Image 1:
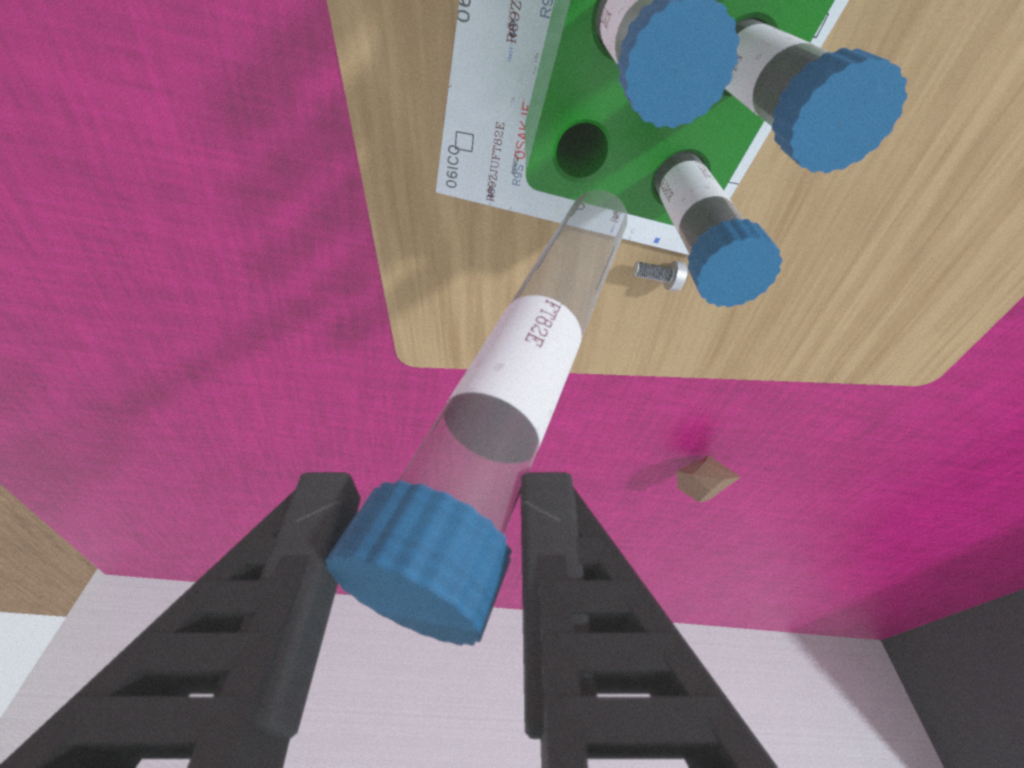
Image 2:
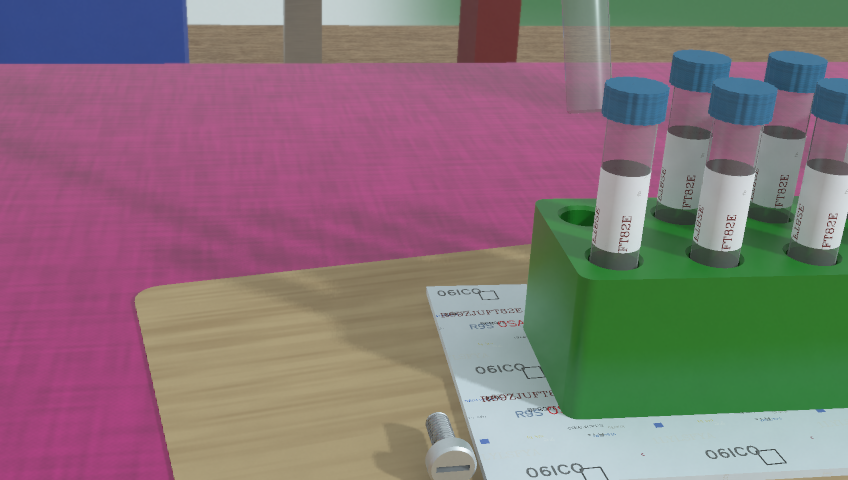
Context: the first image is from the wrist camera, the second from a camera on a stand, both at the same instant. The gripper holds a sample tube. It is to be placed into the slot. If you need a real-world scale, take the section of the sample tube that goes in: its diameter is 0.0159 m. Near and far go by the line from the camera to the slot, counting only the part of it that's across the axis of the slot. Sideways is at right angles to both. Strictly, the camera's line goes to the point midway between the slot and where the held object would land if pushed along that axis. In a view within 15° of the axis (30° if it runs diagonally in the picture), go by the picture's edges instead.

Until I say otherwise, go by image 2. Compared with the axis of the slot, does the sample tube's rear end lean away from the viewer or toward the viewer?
Away

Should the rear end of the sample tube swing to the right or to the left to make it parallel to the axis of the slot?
Right

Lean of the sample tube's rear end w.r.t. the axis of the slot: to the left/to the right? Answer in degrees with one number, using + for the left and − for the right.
9

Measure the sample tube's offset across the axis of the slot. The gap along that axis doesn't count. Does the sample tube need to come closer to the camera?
No.

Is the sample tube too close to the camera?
Yes.

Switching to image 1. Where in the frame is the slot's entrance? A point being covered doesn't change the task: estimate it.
(582, 152)

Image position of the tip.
(598, 218)

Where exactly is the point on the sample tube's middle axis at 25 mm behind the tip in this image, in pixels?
(575, 262)

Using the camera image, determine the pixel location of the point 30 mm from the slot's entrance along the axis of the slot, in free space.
(592, 190)

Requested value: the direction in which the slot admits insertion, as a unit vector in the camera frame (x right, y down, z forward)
[0.02, -0.72, 0.69]

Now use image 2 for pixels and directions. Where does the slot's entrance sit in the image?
(584, 215)

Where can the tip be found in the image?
(589, 112)

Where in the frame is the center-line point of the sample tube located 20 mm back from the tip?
(587, 54)

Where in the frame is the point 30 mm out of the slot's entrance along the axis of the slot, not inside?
(593, 137)

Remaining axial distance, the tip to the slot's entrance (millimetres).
40 mm

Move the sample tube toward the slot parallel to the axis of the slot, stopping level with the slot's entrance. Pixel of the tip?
(577, 217)

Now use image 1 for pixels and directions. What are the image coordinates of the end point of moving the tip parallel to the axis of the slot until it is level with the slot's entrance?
(584, 163)
